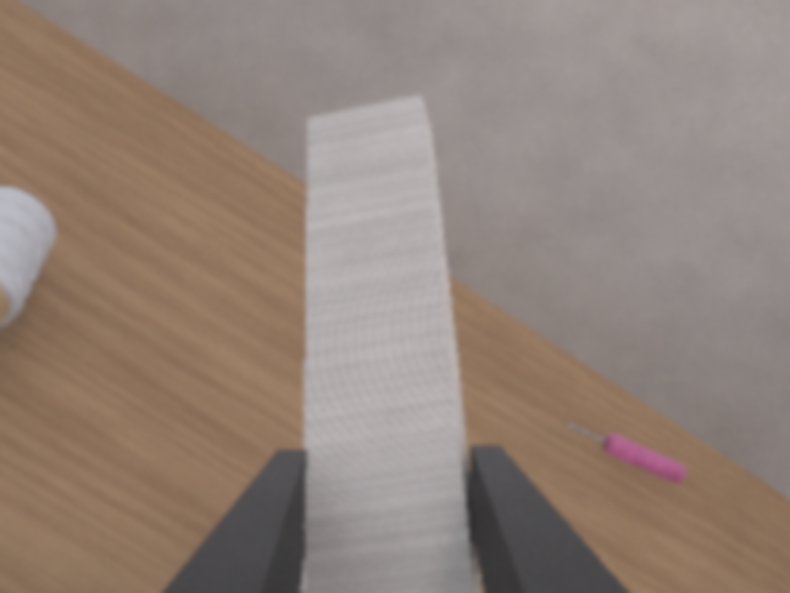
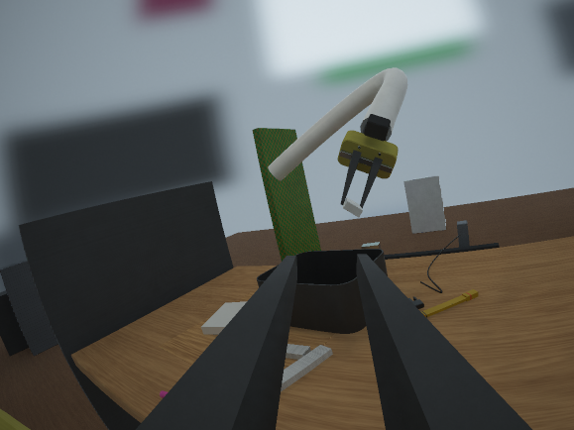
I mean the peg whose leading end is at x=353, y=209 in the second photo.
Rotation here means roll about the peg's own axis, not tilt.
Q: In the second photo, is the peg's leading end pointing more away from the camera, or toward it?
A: toward

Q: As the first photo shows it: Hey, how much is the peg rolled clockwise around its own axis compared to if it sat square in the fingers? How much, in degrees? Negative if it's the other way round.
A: -12
